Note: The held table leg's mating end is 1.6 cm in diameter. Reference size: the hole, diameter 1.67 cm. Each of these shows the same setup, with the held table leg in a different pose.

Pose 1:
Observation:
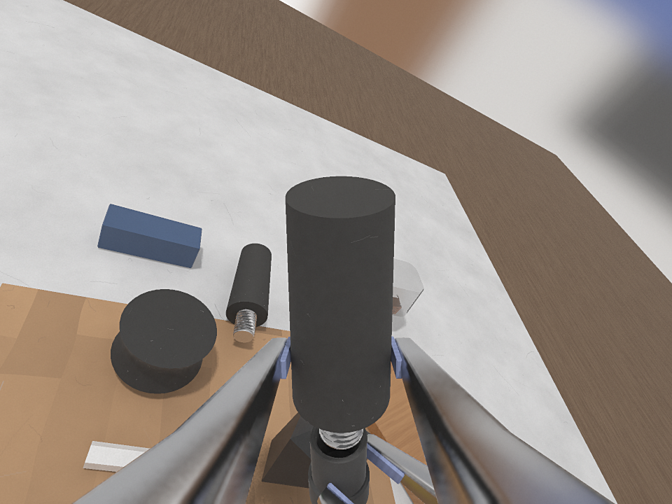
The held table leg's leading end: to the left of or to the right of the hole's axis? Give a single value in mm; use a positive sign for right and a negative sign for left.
1.0
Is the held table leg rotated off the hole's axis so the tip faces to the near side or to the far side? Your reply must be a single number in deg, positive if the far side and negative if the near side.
0
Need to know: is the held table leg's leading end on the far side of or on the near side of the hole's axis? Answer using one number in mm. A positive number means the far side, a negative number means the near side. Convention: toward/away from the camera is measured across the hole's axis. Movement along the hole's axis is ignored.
-1.6
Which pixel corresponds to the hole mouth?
x=338, y=435
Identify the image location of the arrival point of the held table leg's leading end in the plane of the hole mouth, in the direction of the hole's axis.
x=341, y=439
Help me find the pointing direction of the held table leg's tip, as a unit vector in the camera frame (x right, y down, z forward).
[0.01, 0.87, 0.50]

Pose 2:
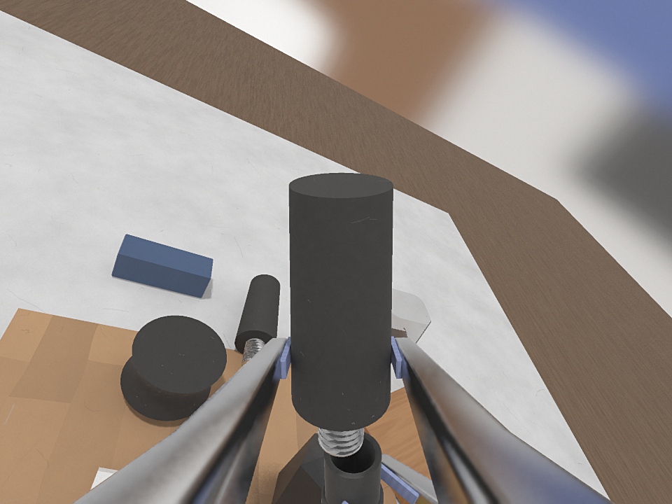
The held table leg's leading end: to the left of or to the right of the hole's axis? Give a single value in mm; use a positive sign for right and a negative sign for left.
-4.2
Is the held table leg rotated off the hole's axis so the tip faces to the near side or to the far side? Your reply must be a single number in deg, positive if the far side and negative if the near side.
-1
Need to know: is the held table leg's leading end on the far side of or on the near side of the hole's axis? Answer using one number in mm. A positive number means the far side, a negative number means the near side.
-3.8
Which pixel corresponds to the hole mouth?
x=352, y=451
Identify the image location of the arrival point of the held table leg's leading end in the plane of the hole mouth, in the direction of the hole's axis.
x=341, y=460
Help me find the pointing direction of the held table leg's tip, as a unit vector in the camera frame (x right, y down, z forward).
[0.00, 0.92, 0.39]

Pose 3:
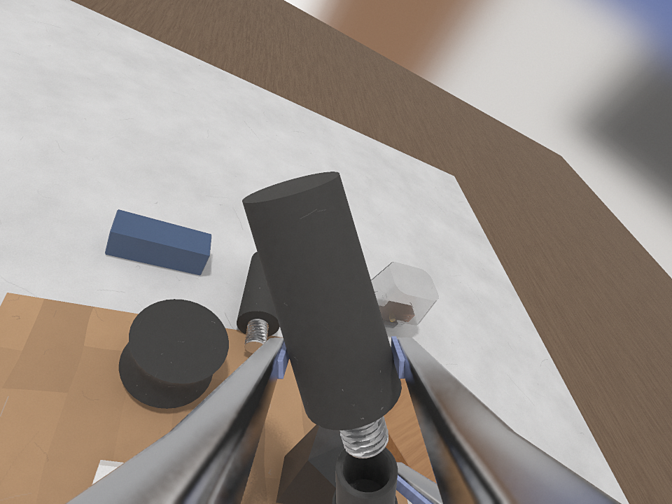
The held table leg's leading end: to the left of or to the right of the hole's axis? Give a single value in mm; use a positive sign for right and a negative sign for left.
-0.4
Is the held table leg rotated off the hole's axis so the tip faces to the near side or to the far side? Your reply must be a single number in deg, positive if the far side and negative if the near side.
-9
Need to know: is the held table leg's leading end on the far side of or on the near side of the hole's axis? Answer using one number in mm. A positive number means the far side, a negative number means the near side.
4.5
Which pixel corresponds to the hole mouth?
x=366, y=467
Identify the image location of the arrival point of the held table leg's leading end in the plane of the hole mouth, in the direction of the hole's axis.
x=366, y=454
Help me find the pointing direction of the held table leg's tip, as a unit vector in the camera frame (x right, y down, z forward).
[0.25, 0.91, 0.32]

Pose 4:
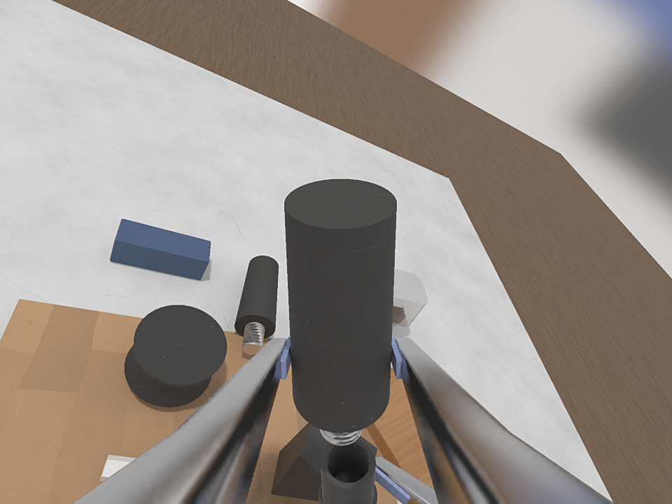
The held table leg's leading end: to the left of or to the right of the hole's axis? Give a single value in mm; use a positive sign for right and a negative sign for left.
-2.6
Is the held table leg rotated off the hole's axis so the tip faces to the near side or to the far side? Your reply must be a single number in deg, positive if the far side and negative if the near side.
3
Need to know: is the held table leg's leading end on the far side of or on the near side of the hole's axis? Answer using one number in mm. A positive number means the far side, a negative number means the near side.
0.4
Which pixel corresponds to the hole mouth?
x=348, y=460
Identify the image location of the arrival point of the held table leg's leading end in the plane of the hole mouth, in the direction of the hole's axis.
x=341, y=459
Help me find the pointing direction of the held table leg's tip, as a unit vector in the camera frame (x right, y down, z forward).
[0.01, 0.84, 0.54]

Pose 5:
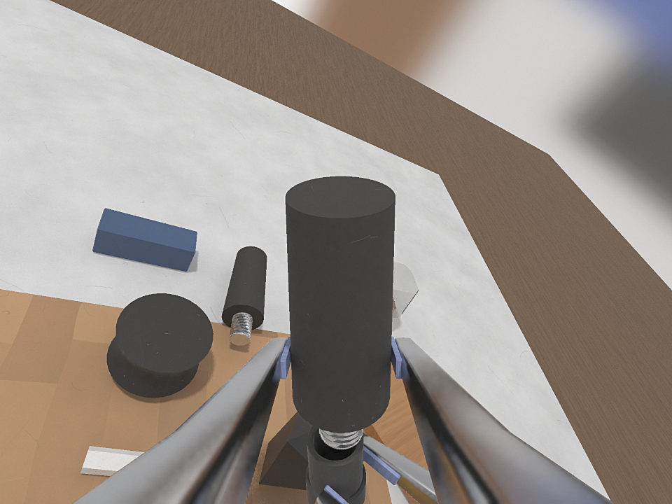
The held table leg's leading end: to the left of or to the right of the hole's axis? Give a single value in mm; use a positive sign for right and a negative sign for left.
2.2
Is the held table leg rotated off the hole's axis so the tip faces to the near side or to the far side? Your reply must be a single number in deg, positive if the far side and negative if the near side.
0
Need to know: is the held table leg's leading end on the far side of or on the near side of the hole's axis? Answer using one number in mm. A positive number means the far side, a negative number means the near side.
-2.5
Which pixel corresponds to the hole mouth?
x=335, y=438
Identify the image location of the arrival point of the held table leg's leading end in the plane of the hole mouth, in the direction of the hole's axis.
x=341, y=444
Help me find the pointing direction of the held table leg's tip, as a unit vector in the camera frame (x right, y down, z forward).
[0.01, 0.87, 0.50]

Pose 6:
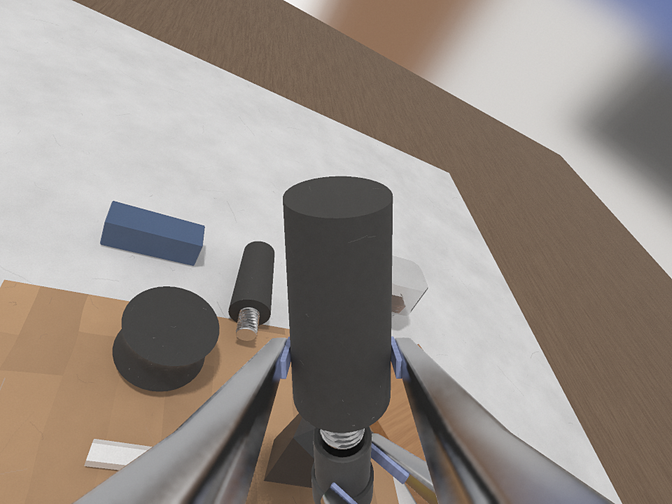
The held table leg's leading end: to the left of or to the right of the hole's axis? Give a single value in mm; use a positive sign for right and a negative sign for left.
0.0
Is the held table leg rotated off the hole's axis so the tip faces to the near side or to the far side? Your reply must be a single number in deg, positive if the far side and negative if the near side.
0
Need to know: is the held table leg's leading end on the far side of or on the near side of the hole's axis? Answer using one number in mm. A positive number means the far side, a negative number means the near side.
0.0
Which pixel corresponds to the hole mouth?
x=342, y=434
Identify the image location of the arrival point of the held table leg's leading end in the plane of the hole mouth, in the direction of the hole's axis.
x=342, y=434
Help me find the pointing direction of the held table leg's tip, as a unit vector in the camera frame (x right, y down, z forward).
[0.02, 0.87, 0.50]
